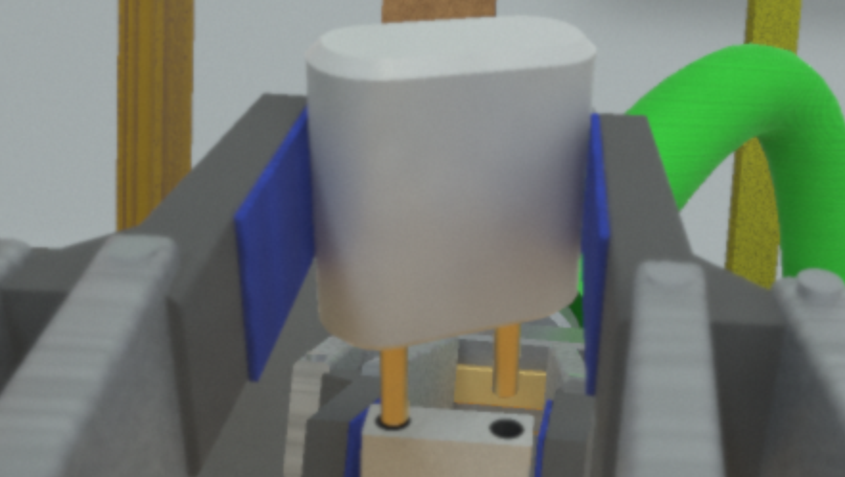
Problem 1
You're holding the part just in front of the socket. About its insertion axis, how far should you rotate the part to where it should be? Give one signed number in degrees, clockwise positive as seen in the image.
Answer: +25°
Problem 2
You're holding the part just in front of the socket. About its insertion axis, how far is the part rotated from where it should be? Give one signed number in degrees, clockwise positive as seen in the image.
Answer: -25°
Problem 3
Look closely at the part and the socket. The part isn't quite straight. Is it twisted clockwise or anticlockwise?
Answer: anticlockwise
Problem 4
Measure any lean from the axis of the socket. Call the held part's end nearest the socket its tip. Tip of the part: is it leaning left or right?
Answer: Right.
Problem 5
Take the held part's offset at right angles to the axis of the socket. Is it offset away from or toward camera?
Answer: Toward
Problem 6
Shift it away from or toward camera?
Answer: Away
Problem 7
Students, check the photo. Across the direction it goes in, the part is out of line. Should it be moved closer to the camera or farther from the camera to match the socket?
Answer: Farther
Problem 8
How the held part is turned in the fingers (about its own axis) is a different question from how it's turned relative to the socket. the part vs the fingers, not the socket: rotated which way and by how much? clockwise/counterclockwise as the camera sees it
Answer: counterclockwise, 25°
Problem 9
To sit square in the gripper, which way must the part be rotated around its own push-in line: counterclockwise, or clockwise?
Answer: It must be rotated clockwise, by 25 degrees.
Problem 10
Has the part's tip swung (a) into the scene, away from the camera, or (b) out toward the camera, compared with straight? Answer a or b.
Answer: a
